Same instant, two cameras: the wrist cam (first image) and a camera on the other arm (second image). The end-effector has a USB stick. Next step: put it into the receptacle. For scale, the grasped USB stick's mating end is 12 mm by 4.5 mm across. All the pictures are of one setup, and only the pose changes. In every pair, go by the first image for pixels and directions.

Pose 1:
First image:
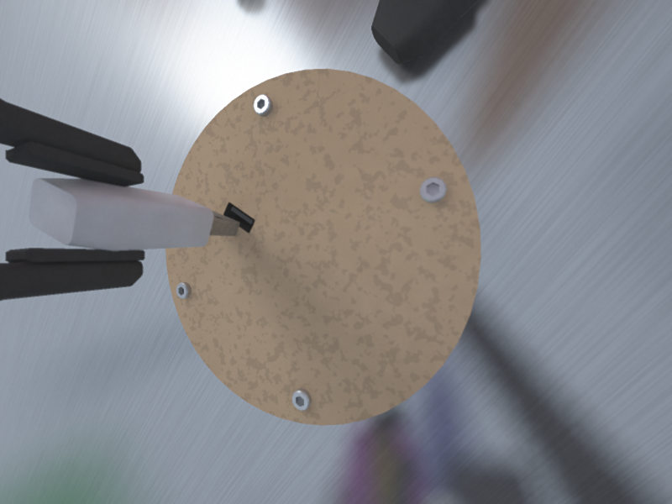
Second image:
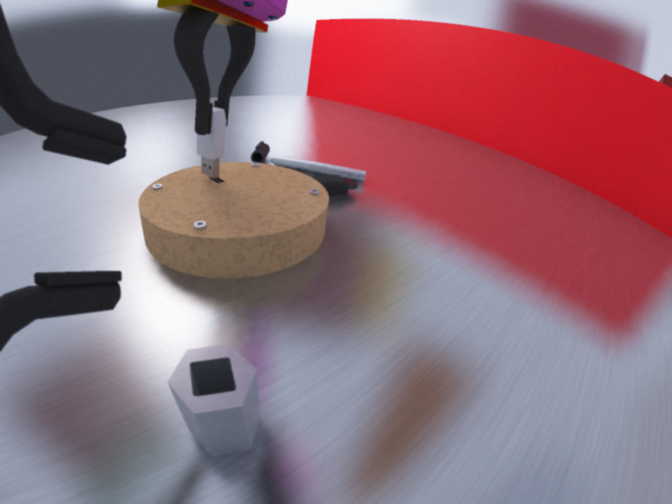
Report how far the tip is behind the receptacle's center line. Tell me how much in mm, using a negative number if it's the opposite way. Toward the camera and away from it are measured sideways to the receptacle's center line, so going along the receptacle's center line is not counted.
3.0

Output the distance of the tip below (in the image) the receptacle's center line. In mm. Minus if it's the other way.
2.3

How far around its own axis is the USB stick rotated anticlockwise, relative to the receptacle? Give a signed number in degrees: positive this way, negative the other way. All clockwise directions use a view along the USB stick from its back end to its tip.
10
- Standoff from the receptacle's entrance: 2.9 mm

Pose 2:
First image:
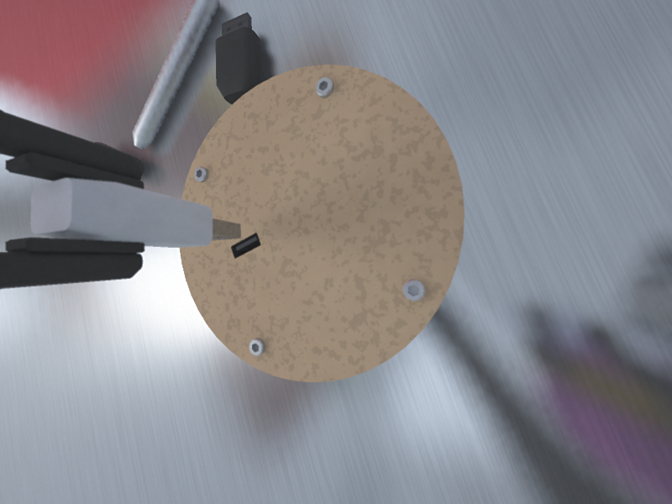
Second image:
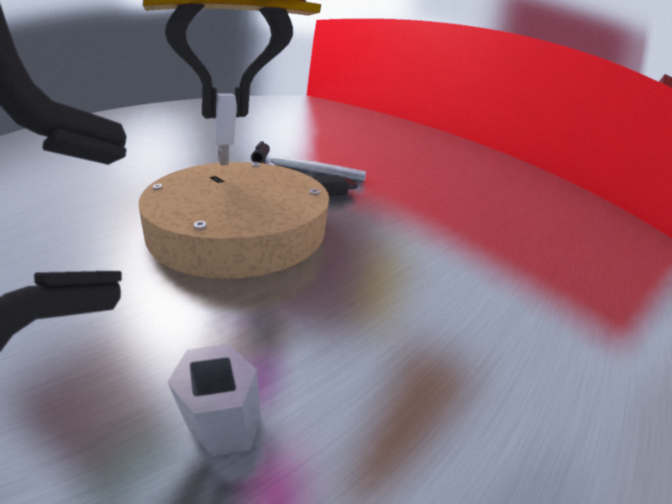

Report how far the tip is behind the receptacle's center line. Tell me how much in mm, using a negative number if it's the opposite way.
-1.0

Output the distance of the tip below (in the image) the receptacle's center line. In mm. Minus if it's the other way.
-3.8

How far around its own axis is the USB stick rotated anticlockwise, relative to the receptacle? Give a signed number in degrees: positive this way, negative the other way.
-21
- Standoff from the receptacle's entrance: 10.6 mm

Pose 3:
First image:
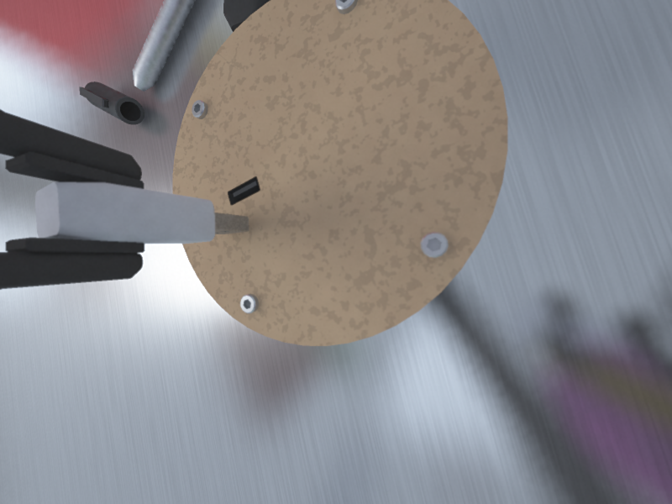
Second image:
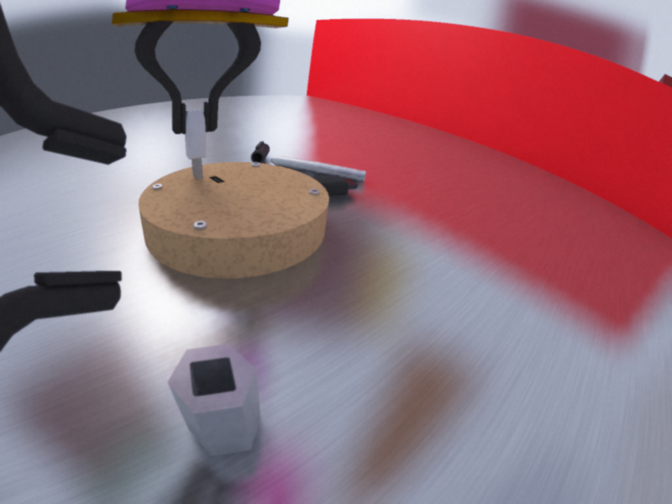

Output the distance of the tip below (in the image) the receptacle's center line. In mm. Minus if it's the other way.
11.0

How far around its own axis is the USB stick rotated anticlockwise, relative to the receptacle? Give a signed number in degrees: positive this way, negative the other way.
-16
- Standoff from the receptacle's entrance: 2.3 mm

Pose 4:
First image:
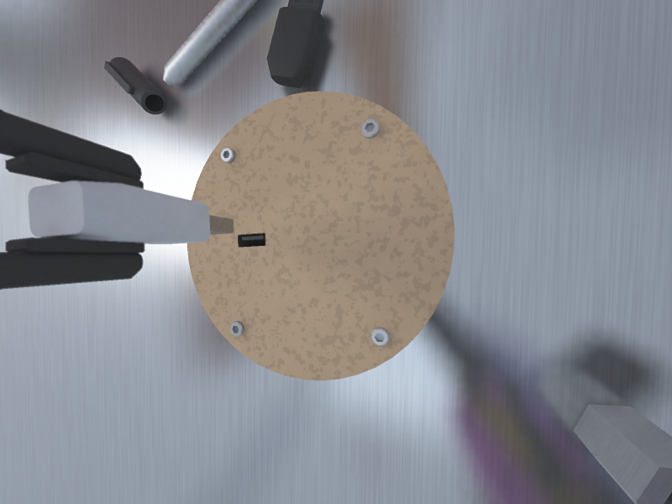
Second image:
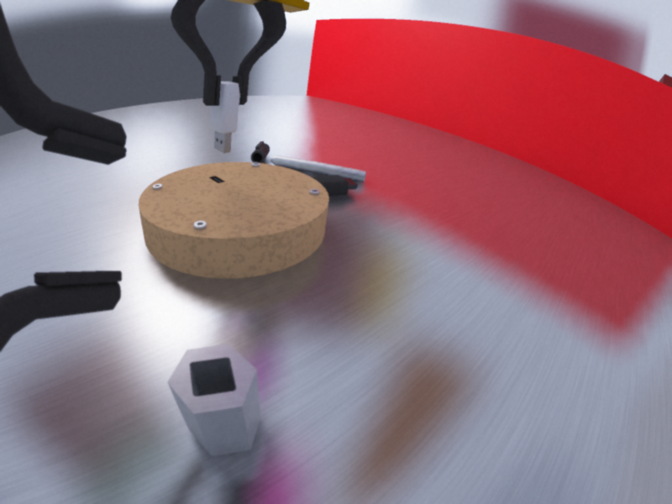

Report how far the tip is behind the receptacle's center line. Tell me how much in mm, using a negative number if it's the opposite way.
0.4

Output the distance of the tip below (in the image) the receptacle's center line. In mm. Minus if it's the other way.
-3.7

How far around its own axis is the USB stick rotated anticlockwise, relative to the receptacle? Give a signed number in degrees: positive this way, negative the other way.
0
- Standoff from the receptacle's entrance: 17.1 mm

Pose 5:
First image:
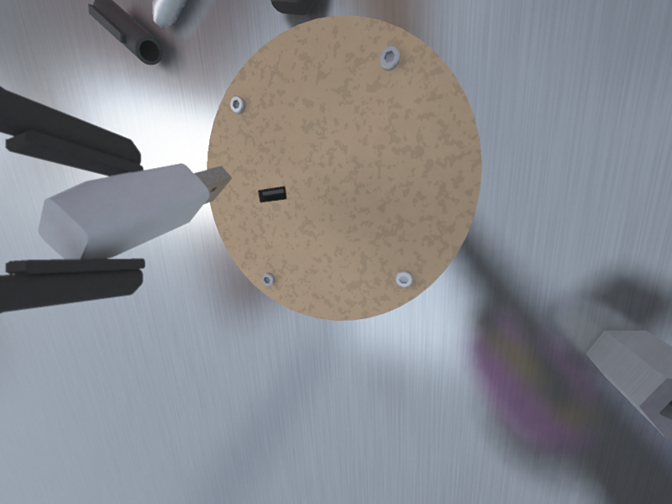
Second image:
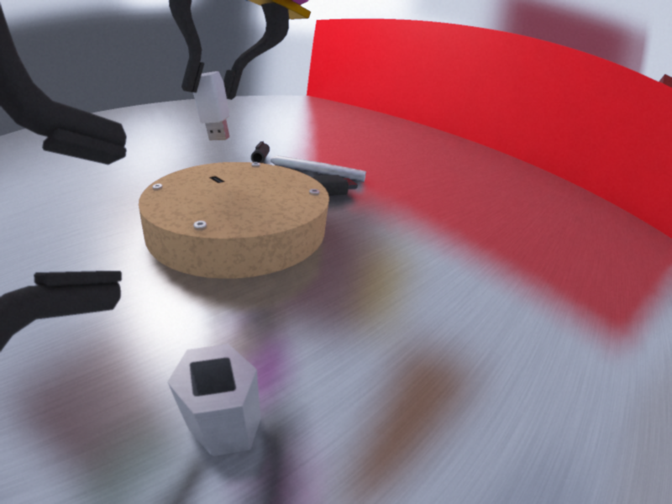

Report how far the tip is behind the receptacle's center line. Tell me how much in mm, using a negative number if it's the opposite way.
3.9

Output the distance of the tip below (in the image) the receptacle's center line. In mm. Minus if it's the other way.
-3.2

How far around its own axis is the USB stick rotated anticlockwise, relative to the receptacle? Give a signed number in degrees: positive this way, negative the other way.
29
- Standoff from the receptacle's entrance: 23.1 mm

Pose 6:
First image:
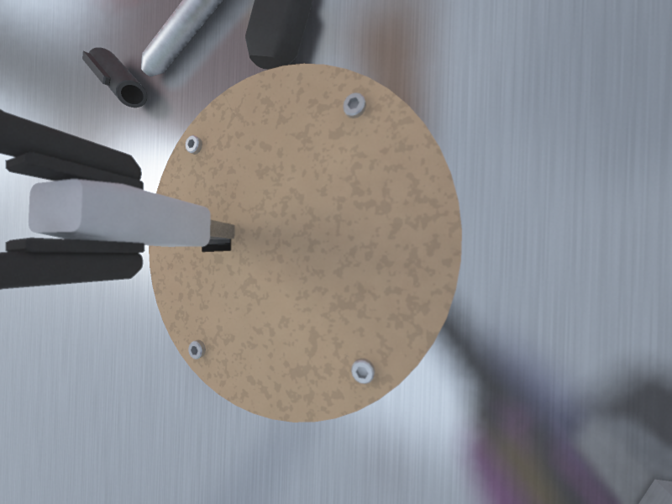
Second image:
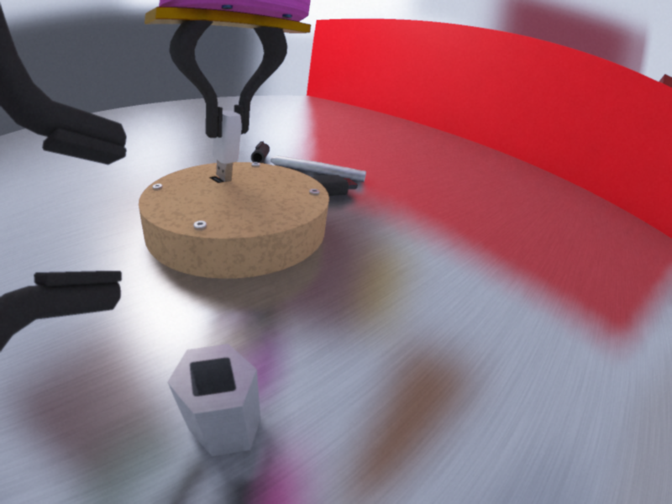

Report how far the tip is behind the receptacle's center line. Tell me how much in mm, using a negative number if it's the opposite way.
-1.5

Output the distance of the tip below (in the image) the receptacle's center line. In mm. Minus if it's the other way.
-3.8

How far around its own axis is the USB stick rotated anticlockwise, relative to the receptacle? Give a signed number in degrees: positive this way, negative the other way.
-2
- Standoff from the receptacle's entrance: 0.7 mm
